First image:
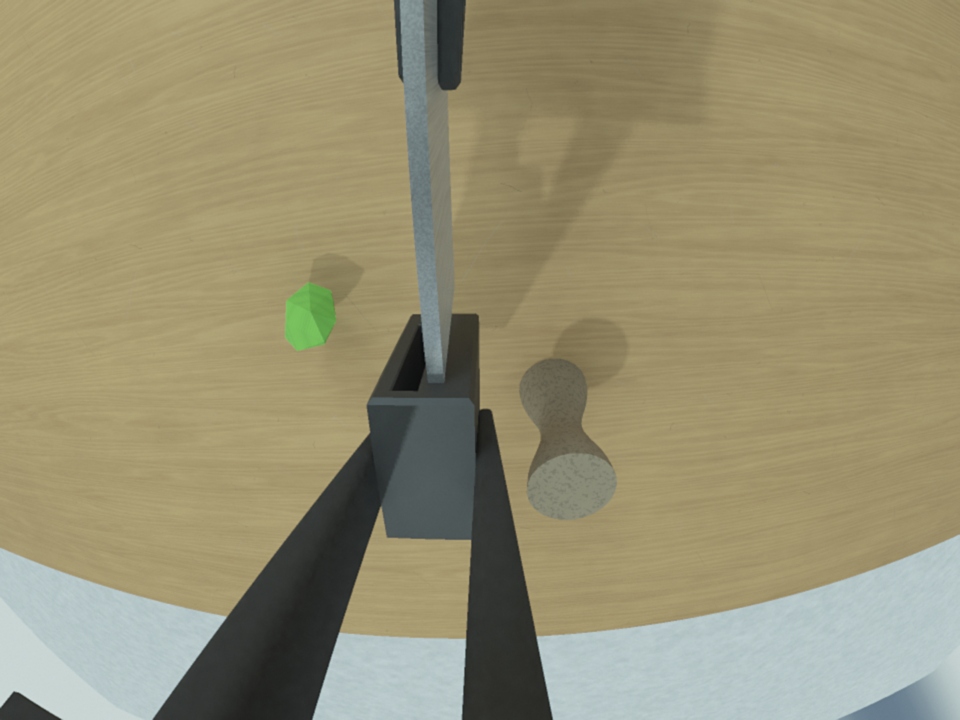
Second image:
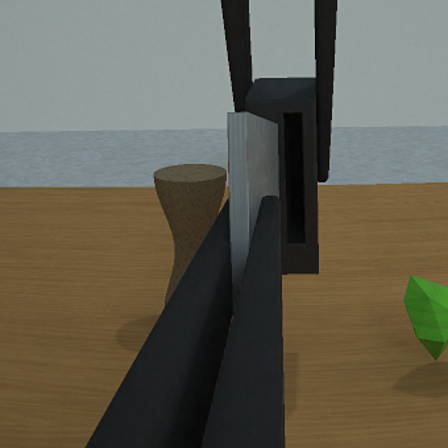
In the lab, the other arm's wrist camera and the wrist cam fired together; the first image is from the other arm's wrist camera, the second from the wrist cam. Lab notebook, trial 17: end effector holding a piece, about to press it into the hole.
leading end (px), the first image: (443, 328)
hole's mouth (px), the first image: (418, 351)
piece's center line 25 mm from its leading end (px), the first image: (437, 243)
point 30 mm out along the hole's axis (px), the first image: (412, 241)
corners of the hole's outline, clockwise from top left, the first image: (419, 324), (438, 324), (417, 390), (391, 390)
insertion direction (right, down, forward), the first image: [0.01, 0.92, 0.38]
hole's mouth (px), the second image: (294, 181)
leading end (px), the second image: (273, 191)
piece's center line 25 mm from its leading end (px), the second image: (267, 198)
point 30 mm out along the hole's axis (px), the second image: (291, 214)
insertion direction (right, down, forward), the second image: [0.02, -0.26, 0.96]
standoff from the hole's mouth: 6.2 mm
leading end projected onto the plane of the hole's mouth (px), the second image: (274, 185)
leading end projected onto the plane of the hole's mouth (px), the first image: (444, 349)

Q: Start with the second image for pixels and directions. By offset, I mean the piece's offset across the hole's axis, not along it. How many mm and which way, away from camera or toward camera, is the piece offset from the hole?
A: 2.5 mm away from the camera.

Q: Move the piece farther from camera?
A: No

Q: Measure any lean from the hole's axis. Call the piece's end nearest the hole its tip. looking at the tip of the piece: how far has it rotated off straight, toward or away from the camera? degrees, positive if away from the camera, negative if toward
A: +16°

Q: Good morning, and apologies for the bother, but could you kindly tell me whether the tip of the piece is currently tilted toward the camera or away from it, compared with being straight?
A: Away

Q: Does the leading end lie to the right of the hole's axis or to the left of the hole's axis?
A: left

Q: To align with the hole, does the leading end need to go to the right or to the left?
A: right

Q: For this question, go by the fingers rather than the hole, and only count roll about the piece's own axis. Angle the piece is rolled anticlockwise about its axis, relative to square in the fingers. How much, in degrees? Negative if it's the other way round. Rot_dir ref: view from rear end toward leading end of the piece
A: 0

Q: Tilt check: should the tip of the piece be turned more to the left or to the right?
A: left

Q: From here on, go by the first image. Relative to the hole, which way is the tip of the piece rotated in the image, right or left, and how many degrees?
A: Right, 2 degrees

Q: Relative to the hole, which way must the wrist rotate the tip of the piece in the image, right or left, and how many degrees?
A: Left, 2 degrees
